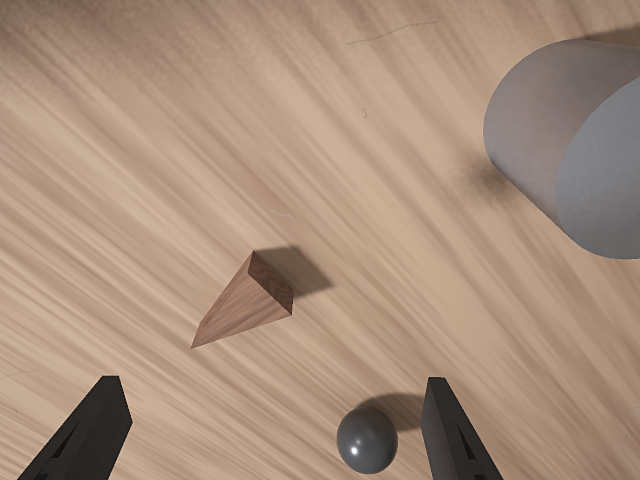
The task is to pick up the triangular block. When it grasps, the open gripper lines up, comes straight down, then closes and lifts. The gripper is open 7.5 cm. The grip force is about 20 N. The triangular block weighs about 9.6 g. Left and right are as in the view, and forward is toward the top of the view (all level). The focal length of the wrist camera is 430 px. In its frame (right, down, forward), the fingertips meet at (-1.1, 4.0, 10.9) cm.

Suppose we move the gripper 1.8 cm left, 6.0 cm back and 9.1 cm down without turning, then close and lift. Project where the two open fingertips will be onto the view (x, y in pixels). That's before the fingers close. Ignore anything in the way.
(186, 337) and (335, 337)

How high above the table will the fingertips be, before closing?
1.3 cm

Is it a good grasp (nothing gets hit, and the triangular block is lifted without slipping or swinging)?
Yes.

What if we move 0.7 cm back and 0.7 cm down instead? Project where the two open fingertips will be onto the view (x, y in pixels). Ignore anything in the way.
(141, 395) and (415, 396)

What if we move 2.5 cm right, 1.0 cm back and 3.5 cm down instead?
(247, 336) and (471, 337)

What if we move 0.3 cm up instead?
(121, 410) and (426, 411)

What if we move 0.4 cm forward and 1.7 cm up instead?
(90, 452) and (443, 453)
